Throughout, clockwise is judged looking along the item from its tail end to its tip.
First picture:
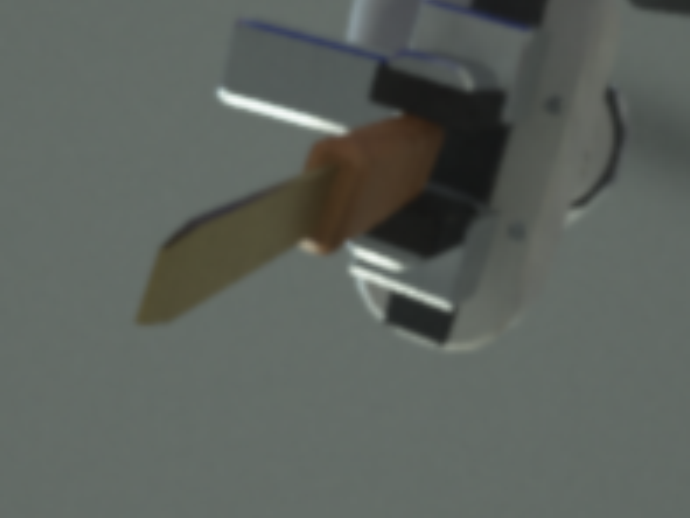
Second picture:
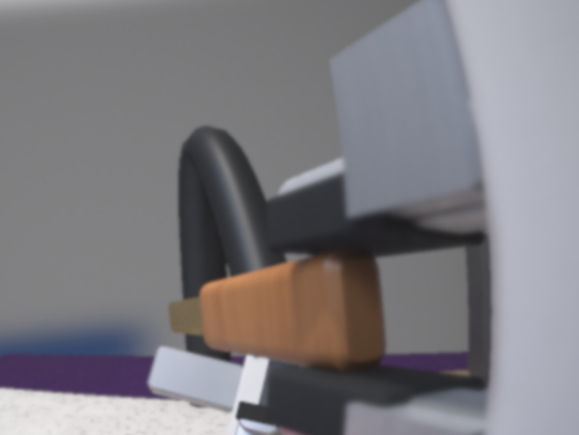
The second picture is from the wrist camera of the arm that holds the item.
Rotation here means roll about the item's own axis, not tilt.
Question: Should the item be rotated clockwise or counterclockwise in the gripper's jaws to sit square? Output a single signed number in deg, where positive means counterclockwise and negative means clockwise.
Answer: -6
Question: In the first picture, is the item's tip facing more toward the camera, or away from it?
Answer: toward
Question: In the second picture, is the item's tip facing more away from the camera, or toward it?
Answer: away
